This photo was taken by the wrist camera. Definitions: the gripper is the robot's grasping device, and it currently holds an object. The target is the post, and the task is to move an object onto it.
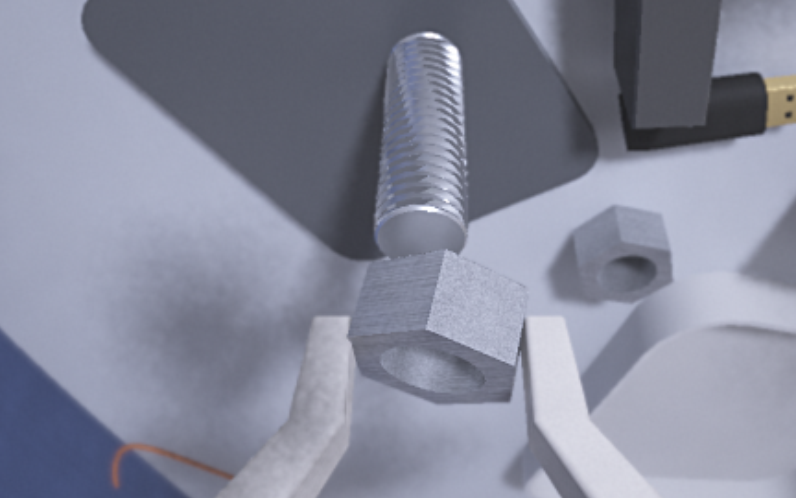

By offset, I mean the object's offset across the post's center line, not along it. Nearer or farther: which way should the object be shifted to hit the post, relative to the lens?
Nearer
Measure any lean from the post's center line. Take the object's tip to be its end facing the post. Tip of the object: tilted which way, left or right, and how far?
12° to the right
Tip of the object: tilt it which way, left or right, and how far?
12° to the left
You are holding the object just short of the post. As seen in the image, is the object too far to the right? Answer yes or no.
Yes
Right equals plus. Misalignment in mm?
5 mm
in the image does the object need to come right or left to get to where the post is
left
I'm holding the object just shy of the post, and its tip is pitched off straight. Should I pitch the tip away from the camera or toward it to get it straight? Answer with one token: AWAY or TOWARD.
AWAY
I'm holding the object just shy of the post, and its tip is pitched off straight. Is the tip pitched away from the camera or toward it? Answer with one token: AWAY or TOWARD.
TOWARD
